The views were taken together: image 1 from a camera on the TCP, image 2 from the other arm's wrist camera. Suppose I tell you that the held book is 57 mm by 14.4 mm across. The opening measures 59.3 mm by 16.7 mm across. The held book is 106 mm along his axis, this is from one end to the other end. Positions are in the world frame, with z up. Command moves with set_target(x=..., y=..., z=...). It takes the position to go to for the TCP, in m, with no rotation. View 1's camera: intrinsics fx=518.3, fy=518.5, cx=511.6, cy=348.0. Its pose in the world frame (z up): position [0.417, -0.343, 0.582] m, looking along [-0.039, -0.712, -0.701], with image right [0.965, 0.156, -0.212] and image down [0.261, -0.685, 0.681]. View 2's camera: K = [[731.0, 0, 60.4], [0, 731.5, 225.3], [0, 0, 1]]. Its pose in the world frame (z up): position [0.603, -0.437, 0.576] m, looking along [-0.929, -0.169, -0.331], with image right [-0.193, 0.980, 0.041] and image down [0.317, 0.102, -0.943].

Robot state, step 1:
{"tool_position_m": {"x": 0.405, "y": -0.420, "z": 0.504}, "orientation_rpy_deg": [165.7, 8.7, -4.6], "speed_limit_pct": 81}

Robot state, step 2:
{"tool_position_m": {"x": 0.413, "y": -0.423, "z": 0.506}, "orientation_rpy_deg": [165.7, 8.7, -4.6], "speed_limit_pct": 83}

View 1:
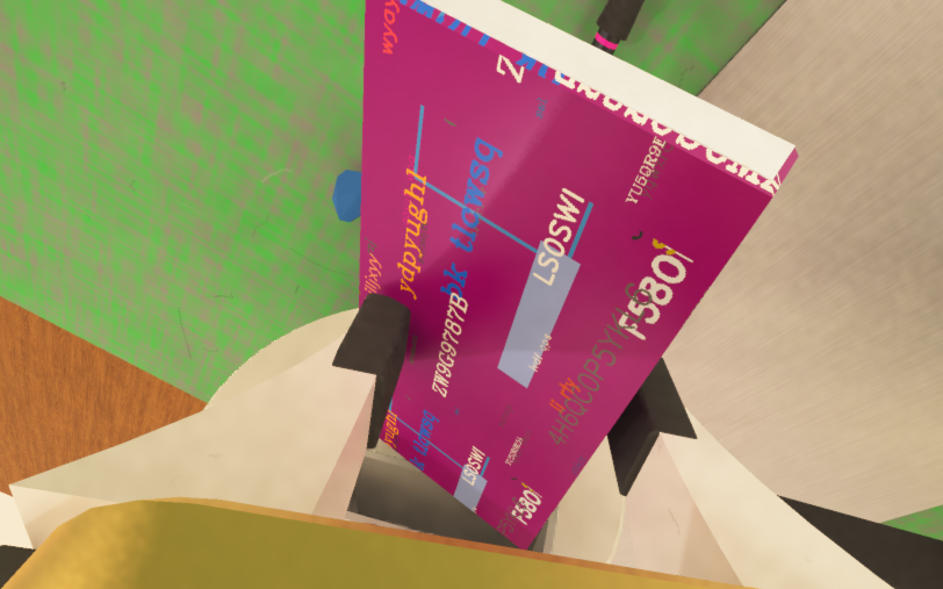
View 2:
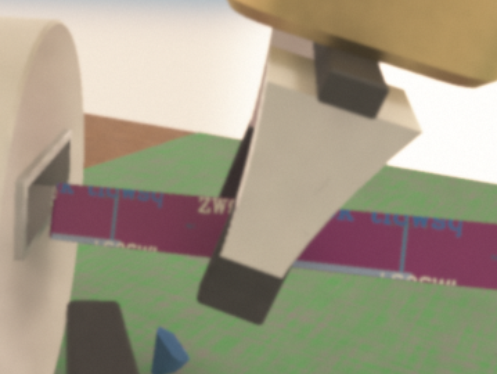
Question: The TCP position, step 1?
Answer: {"x": 0.405, "y": -0.420, "z": 0.504}
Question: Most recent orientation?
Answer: [165.7, 8.7, -4.6]
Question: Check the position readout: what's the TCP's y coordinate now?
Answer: -0.423
